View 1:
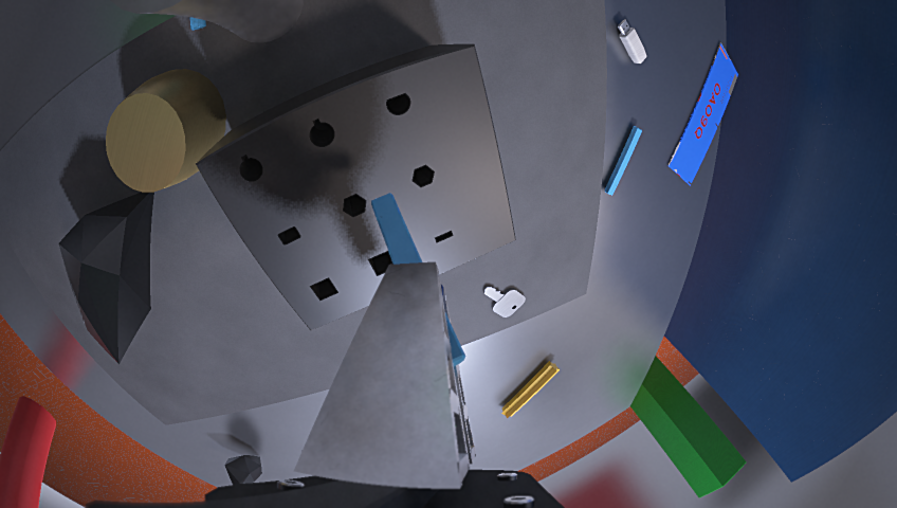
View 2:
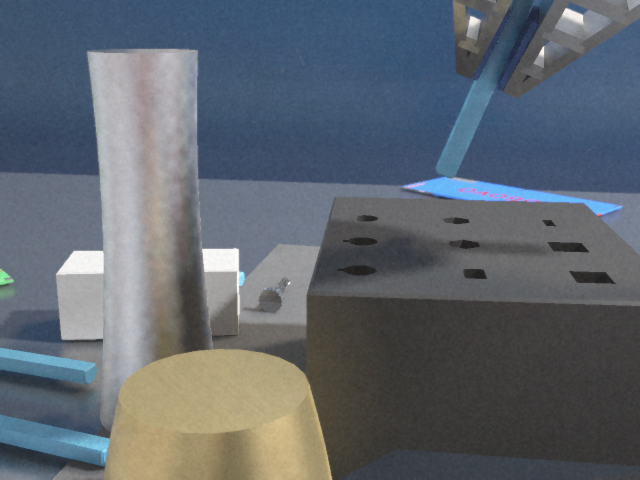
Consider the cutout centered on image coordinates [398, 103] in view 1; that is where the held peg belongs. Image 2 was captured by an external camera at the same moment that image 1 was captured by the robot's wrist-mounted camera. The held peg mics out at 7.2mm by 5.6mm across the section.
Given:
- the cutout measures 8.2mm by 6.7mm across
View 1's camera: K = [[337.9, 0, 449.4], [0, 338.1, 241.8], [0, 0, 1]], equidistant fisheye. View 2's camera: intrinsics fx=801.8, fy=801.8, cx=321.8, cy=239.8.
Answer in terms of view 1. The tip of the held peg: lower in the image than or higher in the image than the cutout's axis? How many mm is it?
25 mm lower

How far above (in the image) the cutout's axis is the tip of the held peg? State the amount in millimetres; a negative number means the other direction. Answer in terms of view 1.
-25

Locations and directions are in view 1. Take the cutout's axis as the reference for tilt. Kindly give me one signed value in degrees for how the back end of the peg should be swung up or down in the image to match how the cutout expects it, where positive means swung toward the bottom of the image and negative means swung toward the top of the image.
-20.5°

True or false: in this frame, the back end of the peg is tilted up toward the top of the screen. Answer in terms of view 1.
False

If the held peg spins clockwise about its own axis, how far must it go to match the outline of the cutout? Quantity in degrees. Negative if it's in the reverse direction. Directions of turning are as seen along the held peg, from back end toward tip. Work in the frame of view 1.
-0.6

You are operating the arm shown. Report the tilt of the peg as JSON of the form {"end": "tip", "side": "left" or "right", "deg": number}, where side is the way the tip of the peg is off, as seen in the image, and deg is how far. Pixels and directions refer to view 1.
{"end": "tip", "side": "left", "deg": 5.1}

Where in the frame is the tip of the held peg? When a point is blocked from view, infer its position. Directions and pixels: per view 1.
(382, 199)

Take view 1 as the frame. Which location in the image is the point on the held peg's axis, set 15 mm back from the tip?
(397, 237)

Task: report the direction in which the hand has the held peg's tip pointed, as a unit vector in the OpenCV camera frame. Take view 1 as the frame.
[-0.39, -0.76, 0.52]

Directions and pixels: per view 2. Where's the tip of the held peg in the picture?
(441, 174)

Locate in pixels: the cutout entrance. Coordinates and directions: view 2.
(365, 218)

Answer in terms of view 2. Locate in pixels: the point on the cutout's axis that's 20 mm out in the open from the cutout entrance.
(366, 154)

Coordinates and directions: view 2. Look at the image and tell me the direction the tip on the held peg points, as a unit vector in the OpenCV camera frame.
[-0.37, 0.89, 0.29]

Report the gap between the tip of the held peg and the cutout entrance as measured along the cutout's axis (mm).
18

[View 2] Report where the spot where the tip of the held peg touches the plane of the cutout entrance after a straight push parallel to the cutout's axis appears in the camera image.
(439, 234)

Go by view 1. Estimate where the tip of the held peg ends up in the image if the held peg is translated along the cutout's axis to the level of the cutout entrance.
(374, 179)

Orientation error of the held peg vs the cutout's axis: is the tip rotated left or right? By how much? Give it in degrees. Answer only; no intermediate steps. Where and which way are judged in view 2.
21.1° left

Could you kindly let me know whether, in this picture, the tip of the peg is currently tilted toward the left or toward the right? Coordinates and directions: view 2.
The tip is tilted toward the left.
